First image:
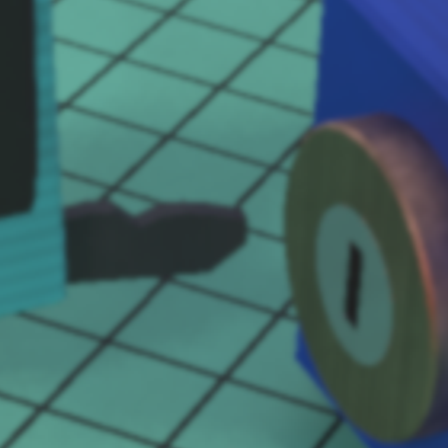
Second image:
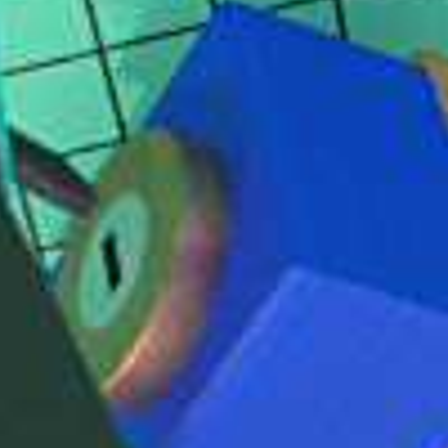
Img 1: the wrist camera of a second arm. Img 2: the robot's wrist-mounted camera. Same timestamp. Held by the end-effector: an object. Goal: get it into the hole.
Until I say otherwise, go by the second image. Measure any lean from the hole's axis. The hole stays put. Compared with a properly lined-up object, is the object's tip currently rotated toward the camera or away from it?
The tip is rotated 7° away from the camera.
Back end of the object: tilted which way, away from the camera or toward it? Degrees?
Toward the camera, 7°
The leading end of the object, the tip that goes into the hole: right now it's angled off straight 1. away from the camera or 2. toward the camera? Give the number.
1
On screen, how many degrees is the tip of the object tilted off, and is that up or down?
11°, down
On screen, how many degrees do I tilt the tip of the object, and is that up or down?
11°, up
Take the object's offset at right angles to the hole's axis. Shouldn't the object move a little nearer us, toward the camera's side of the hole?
No
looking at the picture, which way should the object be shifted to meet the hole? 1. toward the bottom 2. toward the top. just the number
1
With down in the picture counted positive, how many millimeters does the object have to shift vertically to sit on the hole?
4.3 mm
